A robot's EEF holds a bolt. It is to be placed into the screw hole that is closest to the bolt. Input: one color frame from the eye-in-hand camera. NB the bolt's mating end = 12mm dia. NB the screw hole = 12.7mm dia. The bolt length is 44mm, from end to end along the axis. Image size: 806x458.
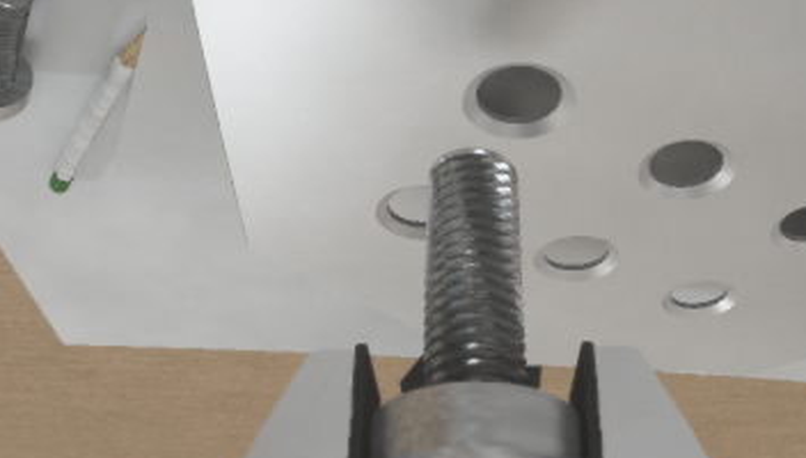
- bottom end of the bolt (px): (472, 175)
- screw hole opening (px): (519, 102)
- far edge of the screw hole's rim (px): (519, 130)
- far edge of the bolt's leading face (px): (474, 202)
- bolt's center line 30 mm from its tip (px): (474, 379)
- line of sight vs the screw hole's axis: 47°
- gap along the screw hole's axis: 0.0164 m
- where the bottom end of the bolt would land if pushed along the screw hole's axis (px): (471, 86)
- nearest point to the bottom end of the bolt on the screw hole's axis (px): (524, 190)
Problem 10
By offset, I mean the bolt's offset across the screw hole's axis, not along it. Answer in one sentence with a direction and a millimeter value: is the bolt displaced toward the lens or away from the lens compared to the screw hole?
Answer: It is displaced 3.8 mm toward the lens.
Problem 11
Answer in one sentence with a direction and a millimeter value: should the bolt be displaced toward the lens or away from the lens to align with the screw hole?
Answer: It should be displaced 3.8 mm away from the lens.
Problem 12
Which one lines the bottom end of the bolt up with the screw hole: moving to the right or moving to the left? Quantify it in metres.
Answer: right, 0.0068 m
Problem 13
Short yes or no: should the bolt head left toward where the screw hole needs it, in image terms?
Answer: No
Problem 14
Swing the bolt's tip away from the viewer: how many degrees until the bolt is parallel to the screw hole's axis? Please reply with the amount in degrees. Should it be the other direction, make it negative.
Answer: -3
